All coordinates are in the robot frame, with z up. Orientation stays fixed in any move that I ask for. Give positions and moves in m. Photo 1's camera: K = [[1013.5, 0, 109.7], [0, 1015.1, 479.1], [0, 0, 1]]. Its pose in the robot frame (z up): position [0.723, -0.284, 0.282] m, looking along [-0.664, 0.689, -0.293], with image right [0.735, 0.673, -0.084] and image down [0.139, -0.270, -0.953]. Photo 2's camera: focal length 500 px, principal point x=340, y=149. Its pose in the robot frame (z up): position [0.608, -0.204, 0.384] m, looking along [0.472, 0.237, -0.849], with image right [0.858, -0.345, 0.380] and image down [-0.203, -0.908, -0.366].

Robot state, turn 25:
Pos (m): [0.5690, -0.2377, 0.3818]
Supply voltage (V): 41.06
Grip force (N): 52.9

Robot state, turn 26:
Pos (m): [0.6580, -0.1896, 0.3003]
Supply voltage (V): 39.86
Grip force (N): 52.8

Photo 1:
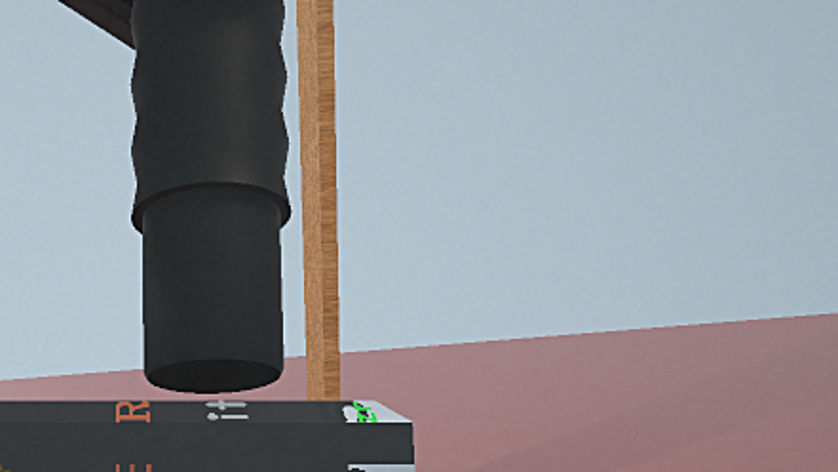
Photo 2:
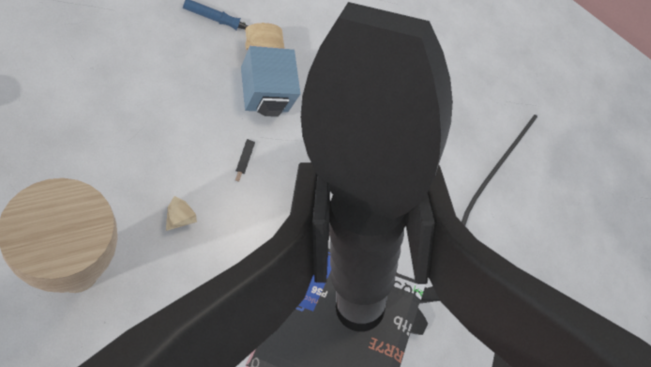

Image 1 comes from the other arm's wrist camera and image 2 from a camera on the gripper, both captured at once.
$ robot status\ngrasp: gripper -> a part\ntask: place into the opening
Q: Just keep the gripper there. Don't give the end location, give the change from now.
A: [0.0000, 0.0000, 0.0000]
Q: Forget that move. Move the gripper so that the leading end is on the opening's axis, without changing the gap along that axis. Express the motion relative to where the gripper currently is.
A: [0.0000, 0.0000, 0.0000]
